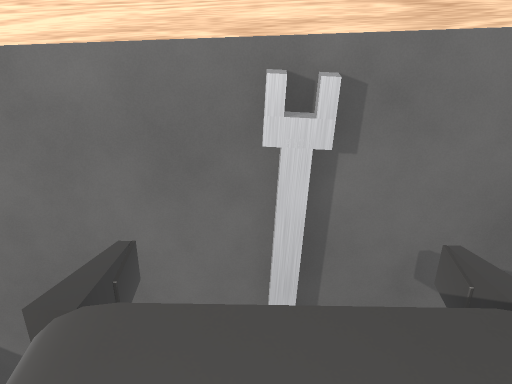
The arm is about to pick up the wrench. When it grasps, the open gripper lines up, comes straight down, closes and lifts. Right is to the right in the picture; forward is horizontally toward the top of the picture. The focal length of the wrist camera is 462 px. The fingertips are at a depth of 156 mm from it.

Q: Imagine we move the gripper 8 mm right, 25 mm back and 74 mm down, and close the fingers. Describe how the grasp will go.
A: It's held firmly, and lifts cleanly.
